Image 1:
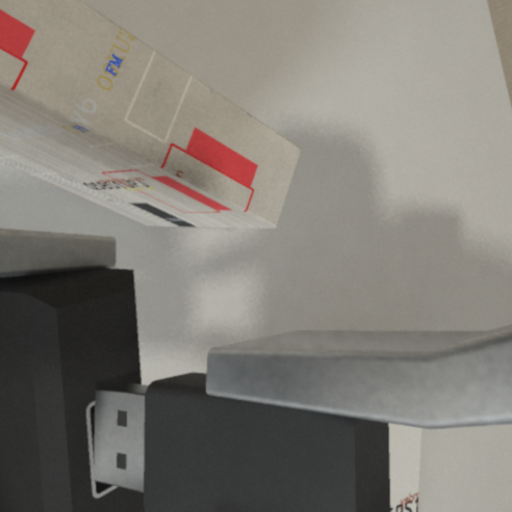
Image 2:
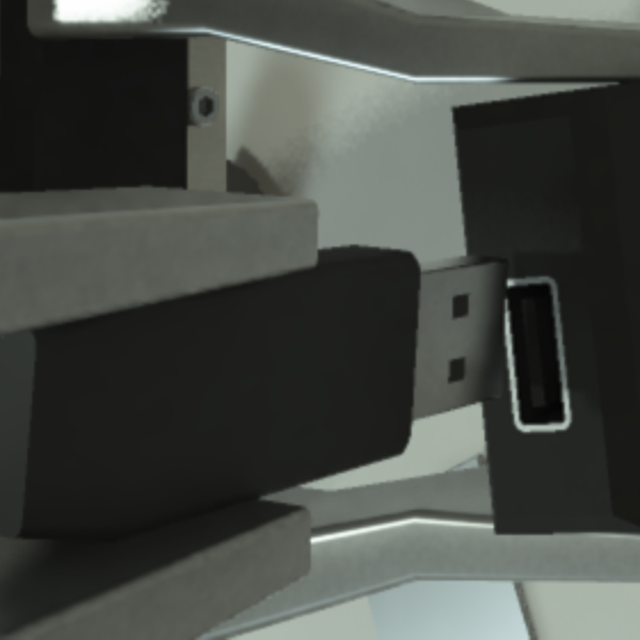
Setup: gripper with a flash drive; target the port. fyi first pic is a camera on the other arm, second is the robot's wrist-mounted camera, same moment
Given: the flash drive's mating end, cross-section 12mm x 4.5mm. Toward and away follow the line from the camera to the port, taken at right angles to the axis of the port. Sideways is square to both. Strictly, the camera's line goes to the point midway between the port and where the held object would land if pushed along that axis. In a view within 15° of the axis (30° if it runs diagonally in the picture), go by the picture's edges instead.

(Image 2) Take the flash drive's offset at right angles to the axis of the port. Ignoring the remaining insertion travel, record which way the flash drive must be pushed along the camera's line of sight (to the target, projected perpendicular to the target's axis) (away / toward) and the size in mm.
Toward, 1.6 mm

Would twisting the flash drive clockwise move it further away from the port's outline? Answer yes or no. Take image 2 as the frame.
Yes

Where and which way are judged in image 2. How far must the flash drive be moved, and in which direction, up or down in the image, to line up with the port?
3.8 mm down

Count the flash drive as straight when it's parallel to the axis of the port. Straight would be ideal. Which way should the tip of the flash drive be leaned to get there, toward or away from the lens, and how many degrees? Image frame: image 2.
Away from the lens, 3°

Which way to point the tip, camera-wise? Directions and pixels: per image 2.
Away from the camera.

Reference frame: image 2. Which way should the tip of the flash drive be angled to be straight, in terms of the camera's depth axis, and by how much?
Away from the camera, 3°

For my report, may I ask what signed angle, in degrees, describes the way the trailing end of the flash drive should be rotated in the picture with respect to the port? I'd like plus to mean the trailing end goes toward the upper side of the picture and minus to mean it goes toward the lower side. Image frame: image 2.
-4°
